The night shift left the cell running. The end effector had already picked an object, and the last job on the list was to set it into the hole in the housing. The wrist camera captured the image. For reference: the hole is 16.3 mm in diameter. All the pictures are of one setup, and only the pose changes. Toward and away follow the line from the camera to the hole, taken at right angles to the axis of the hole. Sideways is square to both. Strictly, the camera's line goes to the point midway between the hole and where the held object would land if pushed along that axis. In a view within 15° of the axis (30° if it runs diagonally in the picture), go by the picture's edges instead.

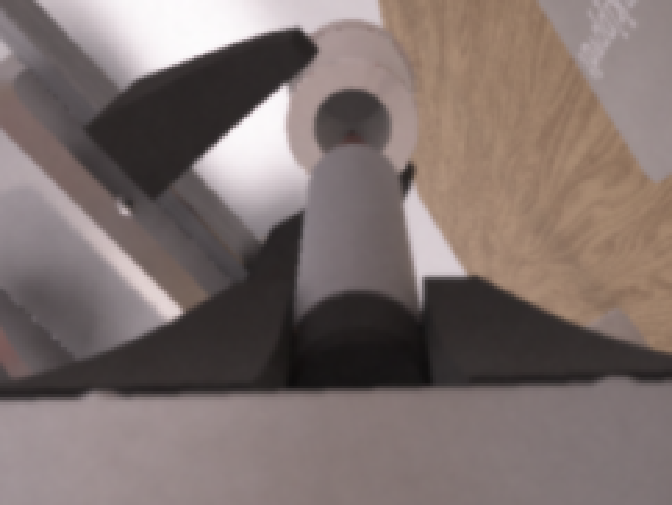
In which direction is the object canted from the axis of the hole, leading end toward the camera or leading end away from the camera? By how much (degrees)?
0°
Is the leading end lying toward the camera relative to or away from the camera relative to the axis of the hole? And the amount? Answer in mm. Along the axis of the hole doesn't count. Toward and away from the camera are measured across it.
0.0 mm
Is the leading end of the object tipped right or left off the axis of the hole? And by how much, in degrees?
0°
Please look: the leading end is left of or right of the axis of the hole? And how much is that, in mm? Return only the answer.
0.0 mm
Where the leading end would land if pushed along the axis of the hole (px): [352, 127]

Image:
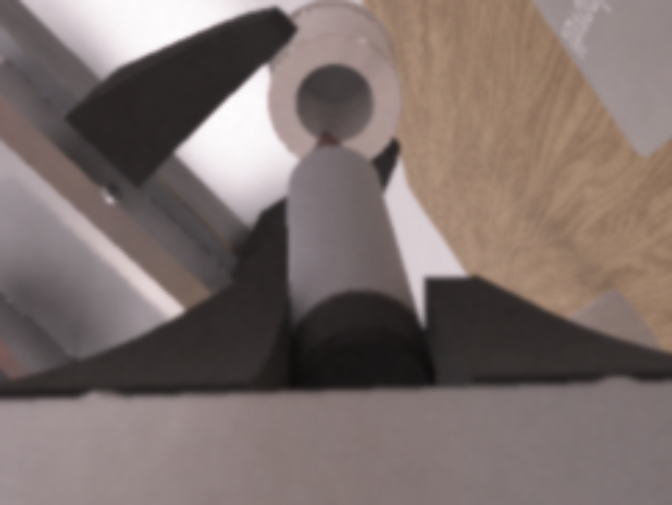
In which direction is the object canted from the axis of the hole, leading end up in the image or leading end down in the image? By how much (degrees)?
0°
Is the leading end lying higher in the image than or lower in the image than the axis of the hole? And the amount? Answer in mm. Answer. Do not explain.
4.8 mm lower
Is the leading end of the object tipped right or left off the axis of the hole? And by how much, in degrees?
2° left
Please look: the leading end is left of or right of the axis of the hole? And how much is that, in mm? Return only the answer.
2.0 mm left
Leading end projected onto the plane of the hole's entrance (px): [325, 127]

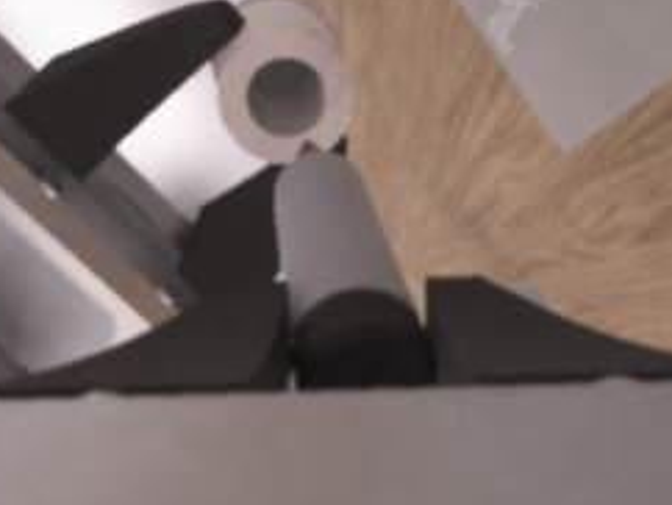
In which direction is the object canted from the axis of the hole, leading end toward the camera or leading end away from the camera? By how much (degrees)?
2° away
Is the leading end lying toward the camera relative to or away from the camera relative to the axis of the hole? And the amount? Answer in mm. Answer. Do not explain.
8.5 mm away
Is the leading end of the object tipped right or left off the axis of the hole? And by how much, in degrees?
1° right
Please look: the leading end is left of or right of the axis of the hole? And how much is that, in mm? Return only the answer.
1.7 mm right
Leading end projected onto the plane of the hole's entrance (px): [305, 135]

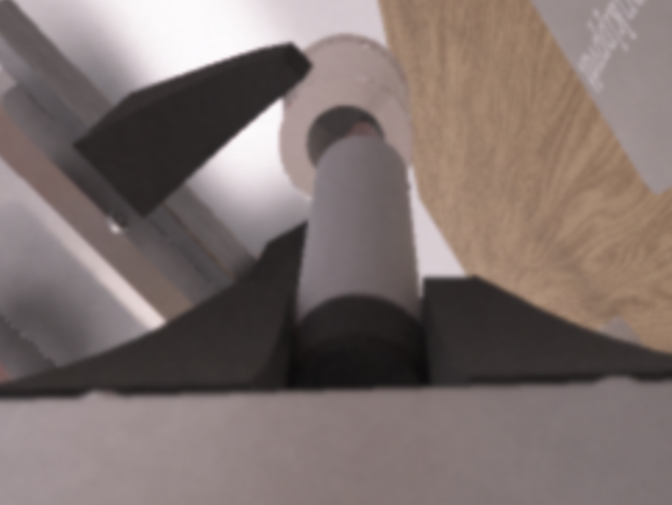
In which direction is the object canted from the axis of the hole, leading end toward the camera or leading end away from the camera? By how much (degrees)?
2° toward
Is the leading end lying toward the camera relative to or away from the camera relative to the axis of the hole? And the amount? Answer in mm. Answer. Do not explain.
5.0 mm toward
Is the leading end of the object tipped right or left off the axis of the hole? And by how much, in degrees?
1° right
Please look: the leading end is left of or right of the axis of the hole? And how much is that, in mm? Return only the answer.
3.5 mm right
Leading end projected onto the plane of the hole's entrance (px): [362, 120]

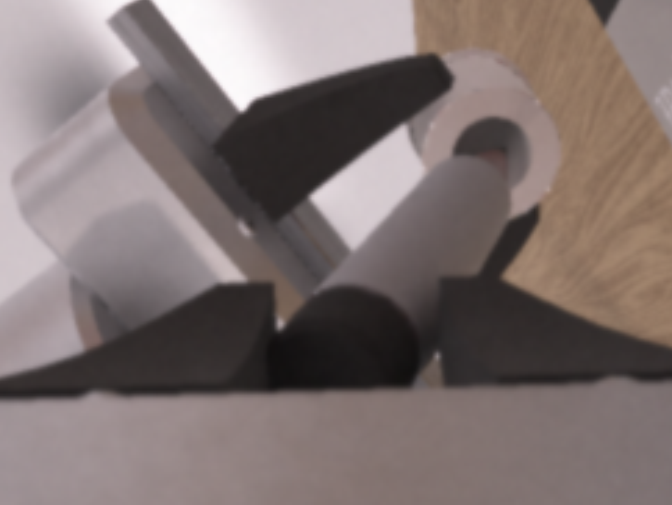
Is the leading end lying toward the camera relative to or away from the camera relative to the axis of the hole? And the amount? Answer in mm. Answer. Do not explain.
0.5 mm toward
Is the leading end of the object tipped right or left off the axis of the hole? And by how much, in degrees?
16° right
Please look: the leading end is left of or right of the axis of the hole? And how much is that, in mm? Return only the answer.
2.6 mm right
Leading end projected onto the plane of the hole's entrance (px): [502, 148]

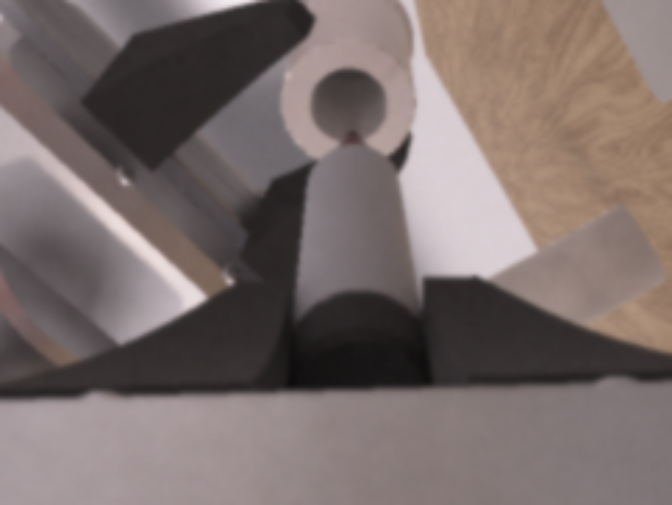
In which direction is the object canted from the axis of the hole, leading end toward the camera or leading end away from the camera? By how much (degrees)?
9° away
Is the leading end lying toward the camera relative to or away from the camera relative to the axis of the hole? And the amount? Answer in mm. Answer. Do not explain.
2.6 mm away
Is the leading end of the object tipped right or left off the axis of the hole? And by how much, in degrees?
0°
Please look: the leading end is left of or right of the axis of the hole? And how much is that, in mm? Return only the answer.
0.8 mm right
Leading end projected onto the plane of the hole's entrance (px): [352, 118]

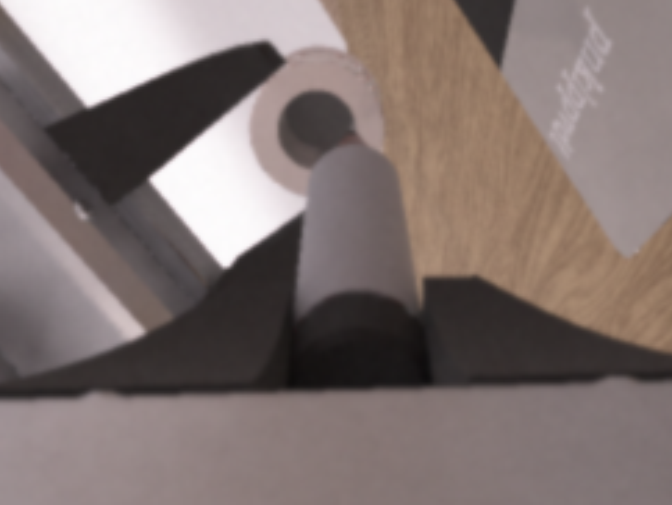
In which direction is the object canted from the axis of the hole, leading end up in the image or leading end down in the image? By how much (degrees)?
9° up
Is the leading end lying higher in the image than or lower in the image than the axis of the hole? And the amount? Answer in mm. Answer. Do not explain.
0.3 mm lower
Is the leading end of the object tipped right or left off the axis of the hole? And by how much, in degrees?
1° right
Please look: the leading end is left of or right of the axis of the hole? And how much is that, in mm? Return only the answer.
7.2 mm right
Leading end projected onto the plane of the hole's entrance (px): [352, 132]

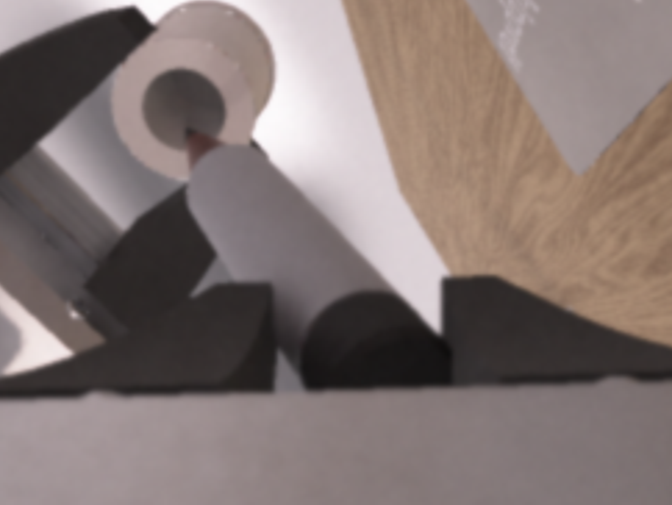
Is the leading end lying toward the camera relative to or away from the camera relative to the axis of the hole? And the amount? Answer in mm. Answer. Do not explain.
3.0 mm away
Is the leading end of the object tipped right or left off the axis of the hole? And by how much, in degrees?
18° left
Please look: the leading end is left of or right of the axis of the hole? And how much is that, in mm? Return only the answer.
2.6 mm right
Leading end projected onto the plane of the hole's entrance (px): [188, 130]
